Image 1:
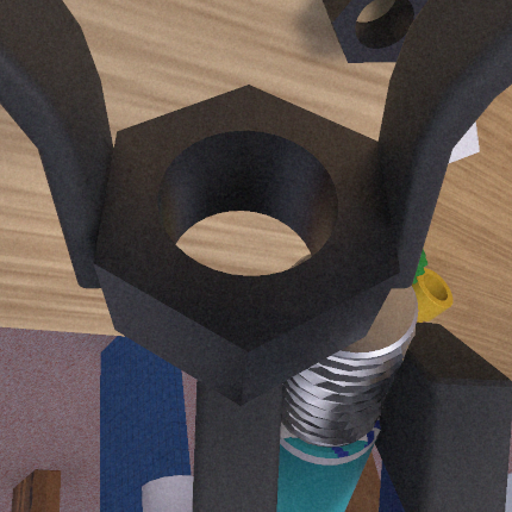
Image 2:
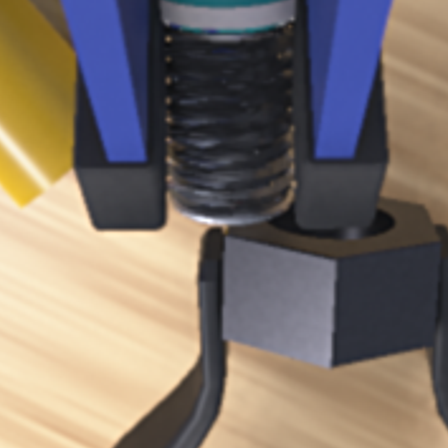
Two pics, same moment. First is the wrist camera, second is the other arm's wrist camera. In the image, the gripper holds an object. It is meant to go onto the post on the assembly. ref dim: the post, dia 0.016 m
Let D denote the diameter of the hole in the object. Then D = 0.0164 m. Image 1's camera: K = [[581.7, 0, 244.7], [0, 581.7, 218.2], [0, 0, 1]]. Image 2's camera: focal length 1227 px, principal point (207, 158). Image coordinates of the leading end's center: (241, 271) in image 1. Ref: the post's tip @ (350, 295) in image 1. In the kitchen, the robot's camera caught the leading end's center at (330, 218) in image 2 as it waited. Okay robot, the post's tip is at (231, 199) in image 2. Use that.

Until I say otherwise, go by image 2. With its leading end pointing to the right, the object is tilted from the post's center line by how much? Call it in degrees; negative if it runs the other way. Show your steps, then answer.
Leading end at (330, 218)
10 mm back along its center line: (326, 293)
If it were straight, that would be at (328, 288)
The difference has a component of 2.7 px to the left
At about 7.88 px/mm, that's 2.7 / 7.88 = 0.3 mm
Its rear end leans asin(0.3 / 10) = 2° that way, so its leading end points to the right
Answer: +2

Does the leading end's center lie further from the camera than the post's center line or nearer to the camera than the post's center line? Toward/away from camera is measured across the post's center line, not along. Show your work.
Image 2: leading end at (330, 218), post at (231, 199)
Image 1: leading end at (241, 271), post at (350, 295)
Let g be the gap along the axis, d the offset away from image 2's camera, and s the offset to the right in image 2
s ≈ 12.2 mm
In image 2 it looks 2.6 mm out along the axis: 0.9 g - 0.43 d + 0.02 s = 2.6
In image 1 it looks -0.5 mm out along the axis: 0.6 g + 0.76 d - 0.25 s = -0.5
Solving: g = 3.1 mm, d = 0.9 mm
Answer: Further

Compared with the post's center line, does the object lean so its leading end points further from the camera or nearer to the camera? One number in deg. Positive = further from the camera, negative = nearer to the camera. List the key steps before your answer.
Leading end at (330, 218)
10 mm back along its center line: (326, 293)
If it were straight, that would be at (328, 288)
The difference has a component of 5.6 px nearer to the camera
At about 3.9 px/mm, that's 5.6 / 3.9 = 1.4 mm
Its rear end leans asin(1.4 / 10) = 8° that way, so its leading end points further from the camera
Answer: +8

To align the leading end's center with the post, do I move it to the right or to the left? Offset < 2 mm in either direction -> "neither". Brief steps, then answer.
Leading end at (330, 218), post at (231, 199)
Gap along the axis ≈ 3.1 mm
Pushed straight on, it lands at (330, 196)
Its miss has a component of 99.2 px to the right
Scale that way ≈ 8.11 px/mm
Offset = 99.2 / 8.11 = 12.2 mm
Answer: Left
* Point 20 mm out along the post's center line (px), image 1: (383, 161)
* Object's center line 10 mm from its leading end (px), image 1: (246, 219)
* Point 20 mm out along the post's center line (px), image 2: (233, 337)
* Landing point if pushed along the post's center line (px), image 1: (241, 288)
